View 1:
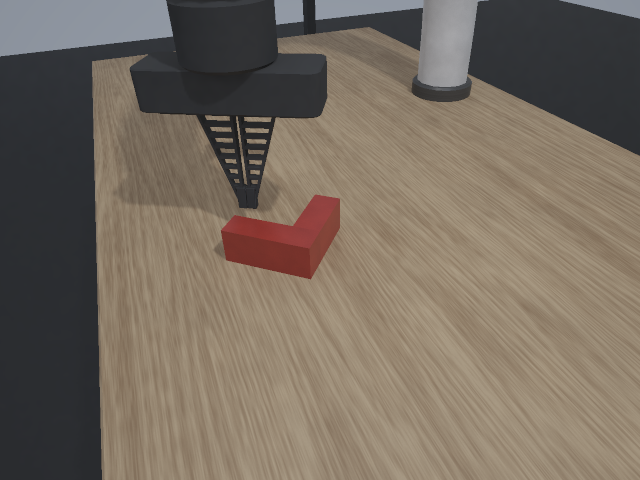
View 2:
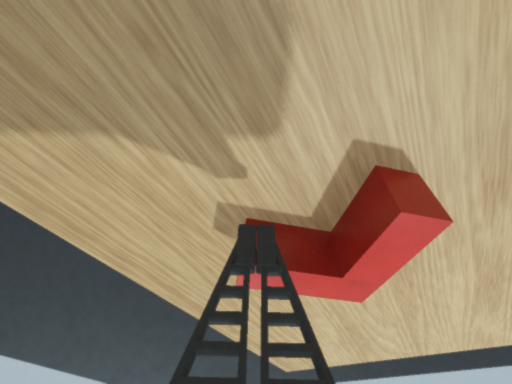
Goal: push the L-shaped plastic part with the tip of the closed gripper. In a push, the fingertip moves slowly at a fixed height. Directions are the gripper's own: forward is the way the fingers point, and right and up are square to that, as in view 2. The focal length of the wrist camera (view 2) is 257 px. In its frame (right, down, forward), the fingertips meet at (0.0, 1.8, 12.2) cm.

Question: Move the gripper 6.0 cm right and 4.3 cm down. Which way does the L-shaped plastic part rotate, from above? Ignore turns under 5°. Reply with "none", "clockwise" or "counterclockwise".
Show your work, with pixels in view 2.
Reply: The push goes from (256, 229) to (357, 278).
In view 2, it goes mostly right.
The center of mass is at (332, 248). Projected to the push's height, it's at (336, 265).
The push's line passes through the center of mass.
Pushing right, through the center of mass, slides it with almost no turn.
Answer: none

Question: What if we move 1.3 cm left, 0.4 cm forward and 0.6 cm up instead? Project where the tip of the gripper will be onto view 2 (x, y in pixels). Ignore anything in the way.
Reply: (229, 213)

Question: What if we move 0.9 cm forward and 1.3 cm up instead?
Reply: (257, 196)

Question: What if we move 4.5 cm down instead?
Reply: (255, 278)

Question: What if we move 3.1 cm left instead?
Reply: (192, 227)

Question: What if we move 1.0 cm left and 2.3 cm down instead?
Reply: (237, 256)

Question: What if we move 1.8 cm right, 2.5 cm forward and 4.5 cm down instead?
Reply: (283, 244)

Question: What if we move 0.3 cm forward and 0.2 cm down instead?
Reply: (256, 227)
